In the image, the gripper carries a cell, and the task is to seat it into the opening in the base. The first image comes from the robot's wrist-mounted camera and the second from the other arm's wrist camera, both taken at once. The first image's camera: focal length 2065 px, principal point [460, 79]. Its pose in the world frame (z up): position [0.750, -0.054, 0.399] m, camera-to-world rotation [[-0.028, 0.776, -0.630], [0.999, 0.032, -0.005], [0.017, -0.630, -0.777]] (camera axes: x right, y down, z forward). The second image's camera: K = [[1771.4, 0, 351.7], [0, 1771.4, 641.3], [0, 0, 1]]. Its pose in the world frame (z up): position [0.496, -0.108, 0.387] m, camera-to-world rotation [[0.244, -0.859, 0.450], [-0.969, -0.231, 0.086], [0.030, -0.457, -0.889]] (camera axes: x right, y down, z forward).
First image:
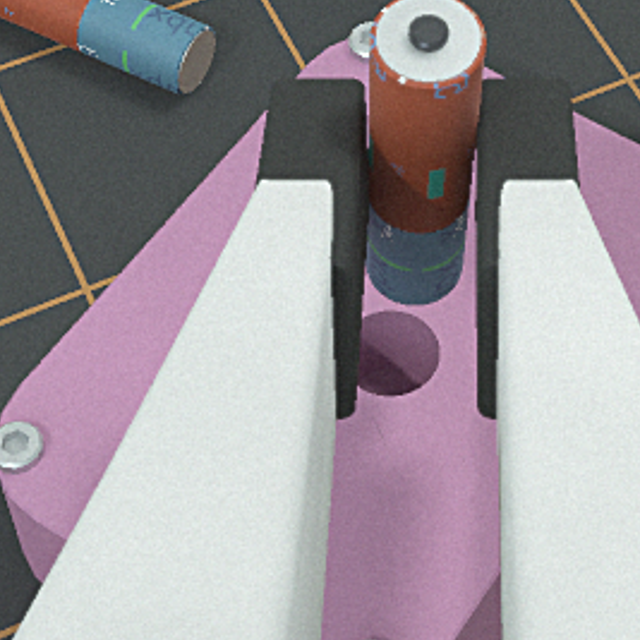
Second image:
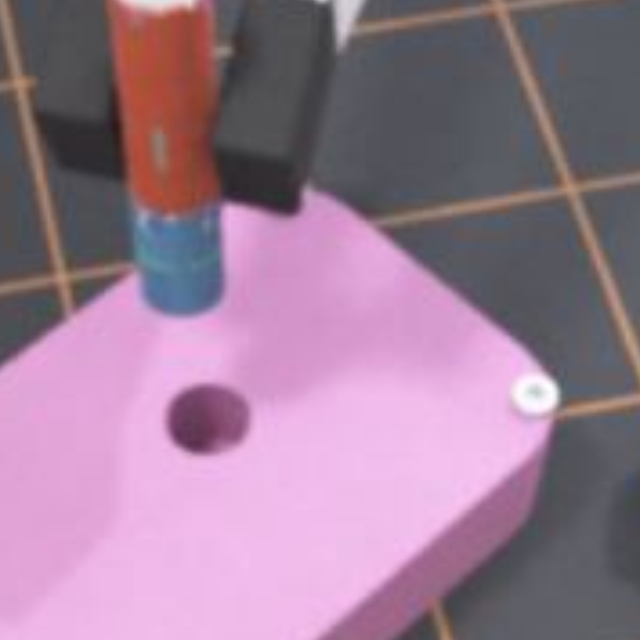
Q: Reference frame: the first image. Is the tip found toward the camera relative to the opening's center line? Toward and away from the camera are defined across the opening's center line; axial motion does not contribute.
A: Yes

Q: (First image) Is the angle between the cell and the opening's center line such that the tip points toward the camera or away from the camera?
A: Away

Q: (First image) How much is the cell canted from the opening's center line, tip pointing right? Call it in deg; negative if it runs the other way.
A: -2
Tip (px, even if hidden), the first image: [414, 263]
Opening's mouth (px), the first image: [390, 352]
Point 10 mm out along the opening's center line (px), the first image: [389, 306]
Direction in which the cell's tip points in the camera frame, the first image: [-0.05, 0.54, 0.84]
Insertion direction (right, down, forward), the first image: [-0.02, 0.63, 0.78]
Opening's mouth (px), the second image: [207, 419]
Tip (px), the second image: [183, 289]
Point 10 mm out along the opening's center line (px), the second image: [204, 374]
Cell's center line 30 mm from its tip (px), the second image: [167, 89]
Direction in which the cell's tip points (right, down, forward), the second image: [-0.02, 0.56, 0.83]
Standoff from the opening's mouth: 23 mm
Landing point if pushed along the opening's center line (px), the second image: [192, 398]
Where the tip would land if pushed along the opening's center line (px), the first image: [414, 373]

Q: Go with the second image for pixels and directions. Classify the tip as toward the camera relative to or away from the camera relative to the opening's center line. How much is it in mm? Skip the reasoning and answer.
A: Away, 4 mm
